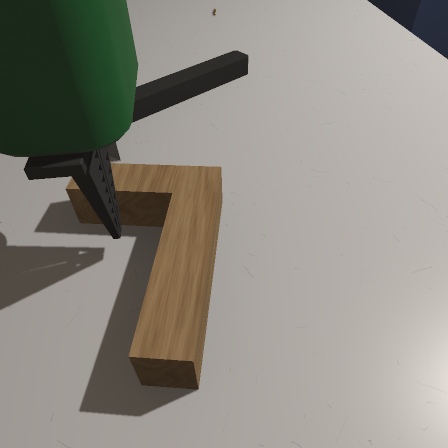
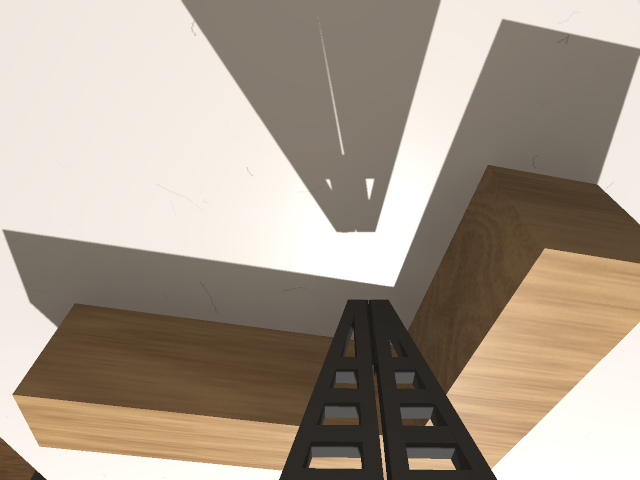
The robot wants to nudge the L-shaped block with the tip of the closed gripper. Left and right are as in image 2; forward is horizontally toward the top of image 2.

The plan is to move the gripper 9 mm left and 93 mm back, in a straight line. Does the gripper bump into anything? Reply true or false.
true

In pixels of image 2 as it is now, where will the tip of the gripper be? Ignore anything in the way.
(329, 462)

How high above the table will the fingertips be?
16 mm
